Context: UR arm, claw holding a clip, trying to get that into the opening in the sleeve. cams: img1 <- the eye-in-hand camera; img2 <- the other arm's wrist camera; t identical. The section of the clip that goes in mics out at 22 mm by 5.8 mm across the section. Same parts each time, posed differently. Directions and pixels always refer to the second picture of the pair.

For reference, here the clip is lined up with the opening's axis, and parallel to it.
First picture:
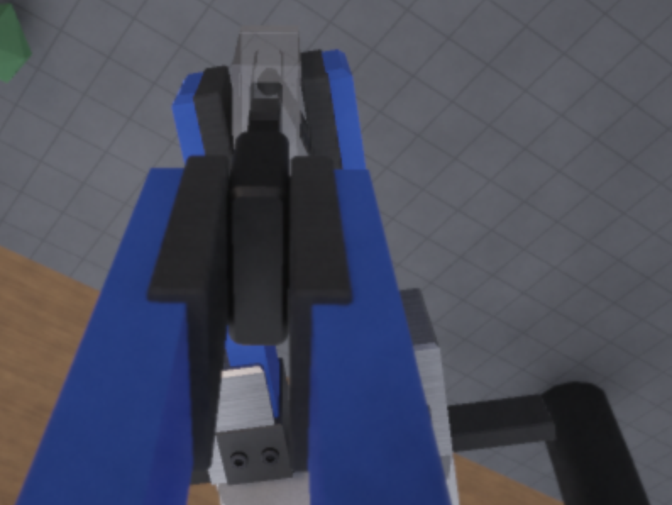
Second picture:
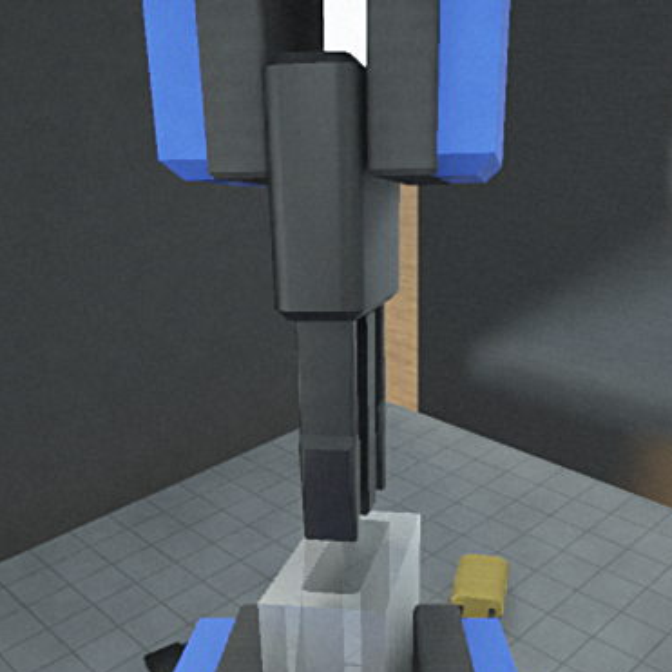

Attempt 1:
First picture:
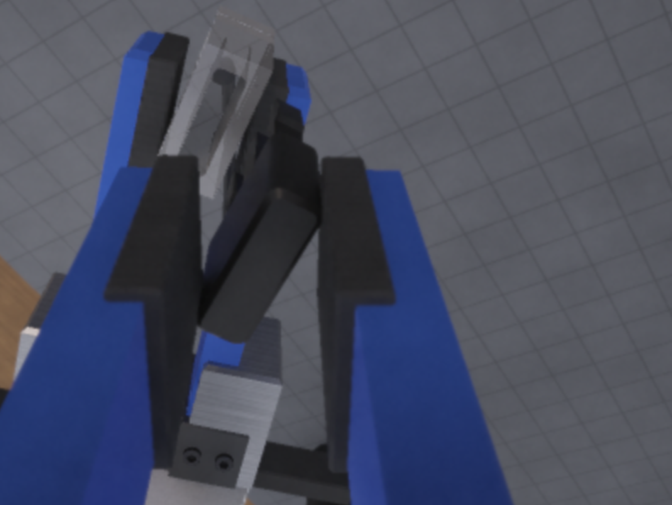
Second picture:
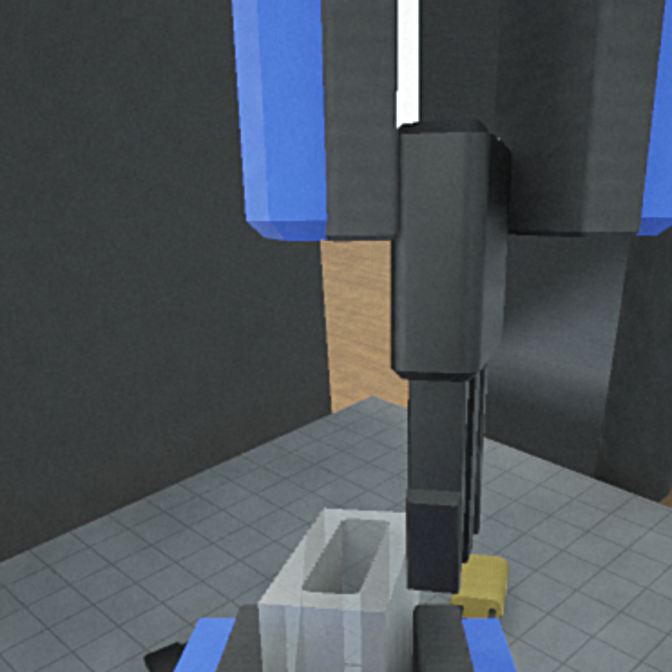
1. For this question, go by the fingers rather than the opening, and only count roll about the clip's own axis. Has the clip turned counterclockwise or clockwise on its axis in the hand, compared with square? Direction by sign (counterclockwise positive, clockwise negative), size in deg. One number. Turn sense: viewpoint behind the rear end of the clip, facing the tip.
-27
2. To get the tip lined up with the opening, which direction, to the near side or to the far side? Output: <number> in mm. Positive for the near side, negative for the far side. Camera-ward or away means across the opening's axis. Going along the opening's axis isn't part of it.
-1
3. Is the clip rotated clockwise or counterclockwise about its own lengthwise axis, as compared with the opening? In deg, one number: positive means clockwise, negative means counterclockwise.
4
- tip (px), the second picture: (446, 556)
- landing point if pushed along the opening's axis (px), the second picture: (446, 557)
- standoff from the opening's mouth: 0 mm

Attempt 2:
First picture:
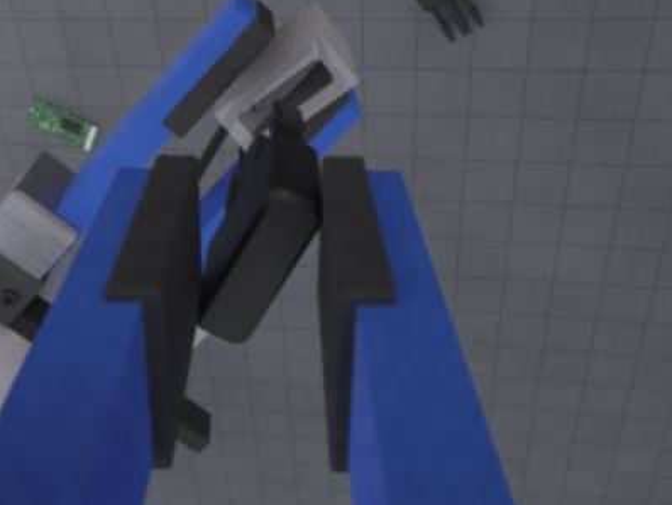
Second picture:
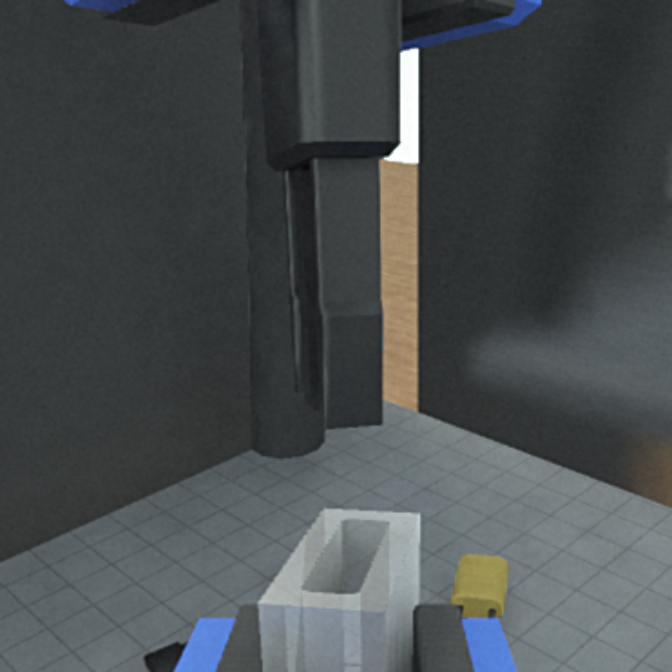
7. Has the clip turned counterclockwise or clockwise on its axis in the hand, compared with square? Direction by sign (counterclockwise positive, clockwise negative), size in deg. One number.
-28
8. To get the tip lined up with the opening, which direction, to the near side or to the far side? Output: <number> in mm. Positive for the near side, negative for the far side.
-5
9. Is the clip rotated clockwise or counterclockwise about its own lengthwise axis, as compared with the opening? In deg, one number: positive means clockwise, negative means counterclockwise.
-24
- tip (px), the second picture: (334, 405)
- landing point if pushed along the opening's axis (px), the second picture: (339, 569)
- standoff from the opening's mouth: 19 mm

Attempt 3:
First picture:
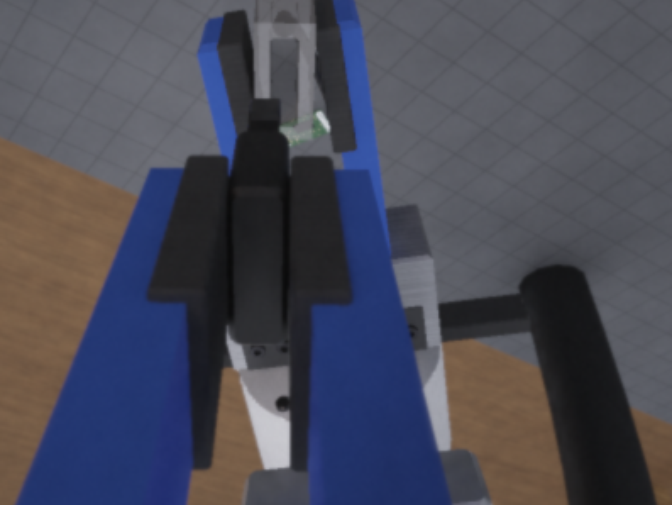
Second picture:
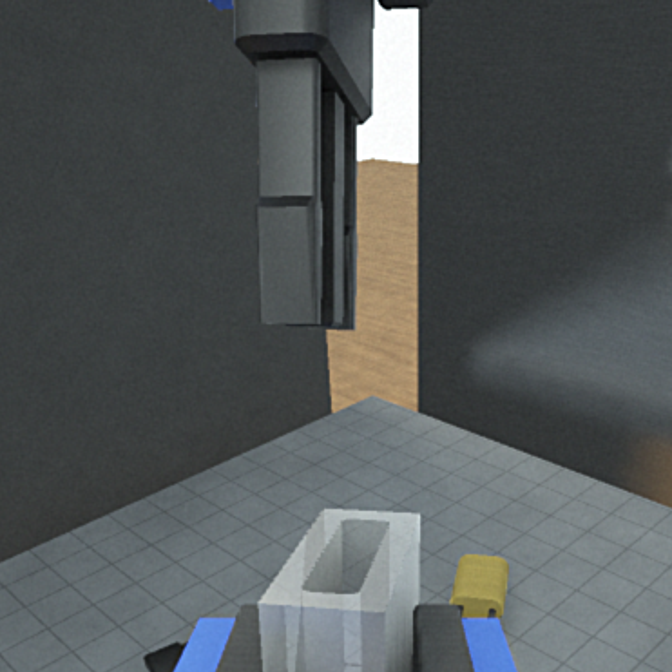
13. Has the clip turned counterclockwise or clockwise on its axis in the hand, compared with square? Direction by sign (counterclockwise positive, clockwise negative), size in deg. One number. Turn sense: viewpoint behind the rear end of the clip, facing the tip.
0
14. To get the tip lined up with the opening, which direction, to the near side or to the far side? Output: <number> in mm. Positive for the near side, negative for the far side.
1
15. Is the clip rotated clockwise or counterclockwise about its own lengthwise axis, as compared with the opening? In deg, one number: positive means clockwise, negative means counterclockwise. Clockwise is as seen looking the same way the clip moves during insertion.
0
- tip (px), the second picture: (312, 326)
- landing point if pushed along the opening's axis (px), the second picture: (320, 550)
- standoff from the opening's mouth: 27 mm

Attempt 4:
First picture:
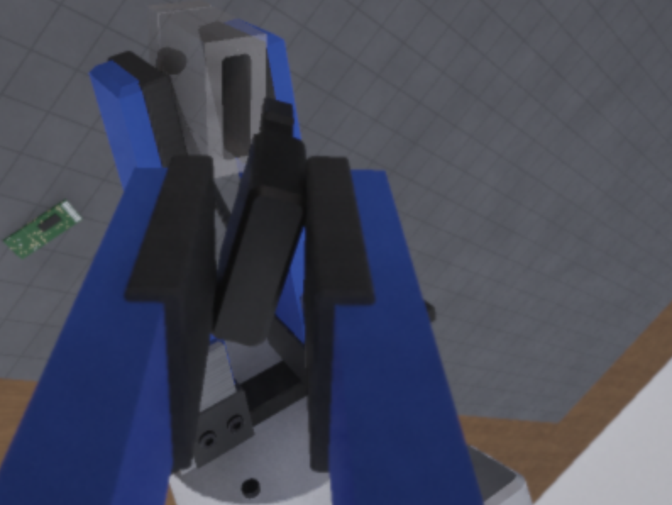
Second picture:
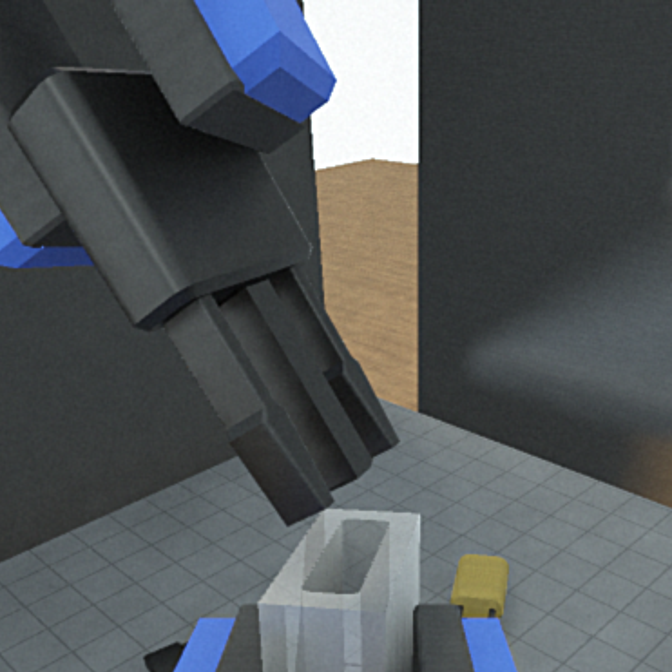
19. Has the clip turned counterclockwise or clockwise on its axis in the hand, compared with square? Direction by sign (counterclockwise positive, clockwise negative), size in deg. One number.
-15
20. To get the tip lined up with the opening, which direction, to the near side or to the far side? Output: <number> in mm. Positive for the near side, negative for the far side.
-4
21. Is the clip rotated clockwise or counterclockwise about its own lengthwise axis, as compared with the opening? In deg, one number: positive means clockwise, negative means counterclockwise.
15
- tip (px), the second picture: (347, 481)
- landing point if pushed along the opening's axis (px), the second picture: (349, 567)
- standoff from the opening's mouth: 11 mm

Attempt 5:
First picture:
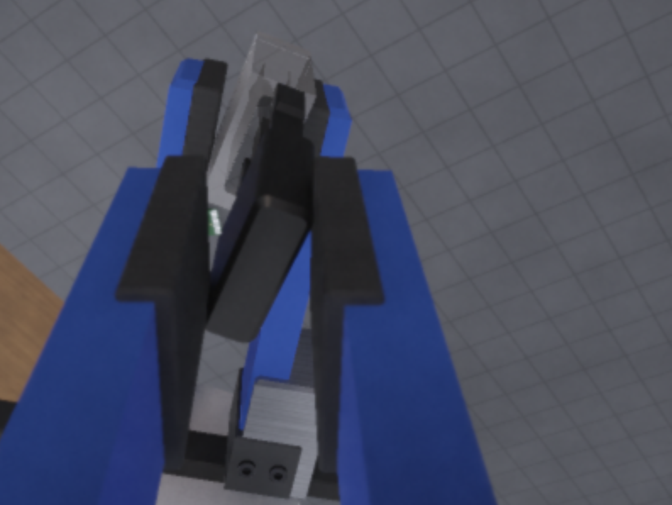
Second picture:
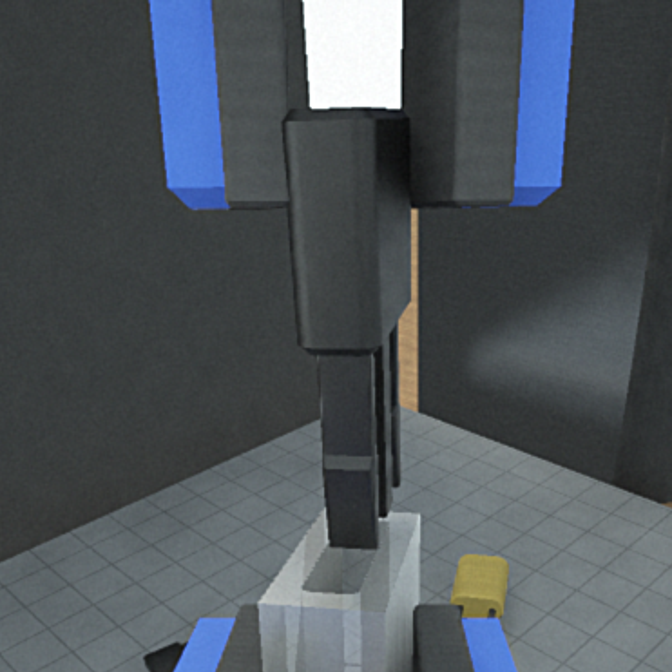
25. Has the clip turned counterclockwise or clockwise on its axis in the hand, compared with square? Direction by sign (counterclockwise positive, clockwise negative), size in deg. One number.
-21
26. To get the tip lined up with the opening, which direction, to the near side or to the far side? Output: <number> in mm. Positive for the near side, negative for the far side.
6
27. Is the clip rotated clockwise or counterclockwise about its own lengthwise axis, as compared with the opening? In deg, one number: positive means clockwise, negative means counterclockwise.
0
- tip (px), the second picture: (367, 511)
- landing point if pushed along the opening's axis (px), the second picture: (367, 534)
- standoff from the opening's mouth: 3 mm
